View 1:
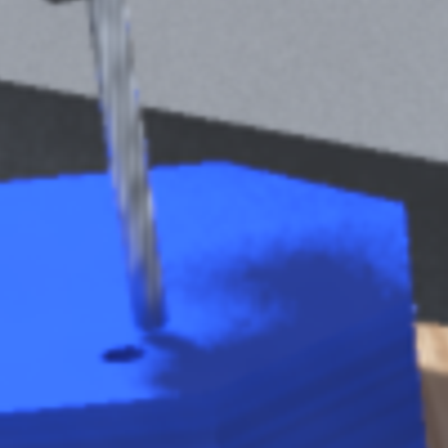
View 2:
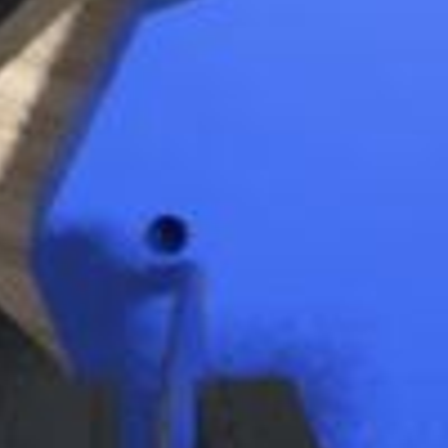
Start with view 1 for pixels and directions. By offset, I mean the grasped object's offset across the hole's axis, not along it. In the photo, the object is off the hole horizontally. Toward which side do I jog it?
The left side
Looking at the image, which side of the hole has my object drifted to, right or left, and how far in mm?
Right, 3.4 mm
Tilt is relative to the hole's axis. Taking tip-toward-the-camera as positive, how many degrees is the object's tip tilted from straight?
-7 degrees
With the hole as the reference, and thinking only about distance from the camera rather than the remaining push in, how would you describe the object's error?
Further from the camera than the target
